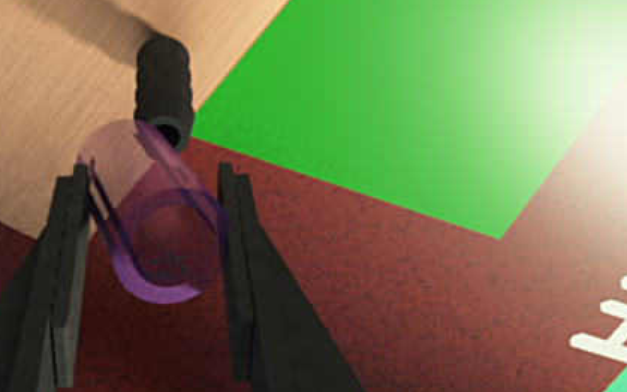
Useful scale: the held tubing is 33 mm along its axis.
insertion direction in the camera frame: [-0.07, -0.48, 0.88]
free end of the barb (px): (164,137)

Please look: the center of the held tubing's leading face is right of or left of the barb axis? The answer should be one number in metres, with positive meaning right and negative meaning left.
-0.007

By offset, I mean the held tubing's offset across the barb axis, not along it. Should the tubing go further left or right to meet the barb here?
right

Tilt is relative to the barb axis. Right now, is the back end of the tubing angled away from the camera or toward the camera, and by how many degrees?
Toward the camera, 15 degrees

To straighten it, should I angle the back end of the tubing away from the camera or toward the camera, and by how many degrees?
Away from the camera, 15 degrees

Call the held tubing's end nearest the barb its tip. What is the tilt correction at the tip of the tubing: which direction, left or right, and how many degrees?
Right, 14°
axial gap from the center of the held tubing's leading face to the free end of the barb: 0.006 m

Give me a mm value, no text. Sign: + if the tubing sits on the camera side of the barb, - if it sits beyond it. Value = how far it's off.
-2

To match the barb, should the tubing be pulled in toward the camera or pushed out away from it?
Pulled in
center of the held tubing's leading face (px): (123,164)
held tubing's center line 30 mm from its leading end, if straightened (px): (116,289)
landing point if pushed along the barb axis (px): (124,145)
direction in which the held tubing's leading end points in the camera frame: [-0.32, -0.23, 0.92]
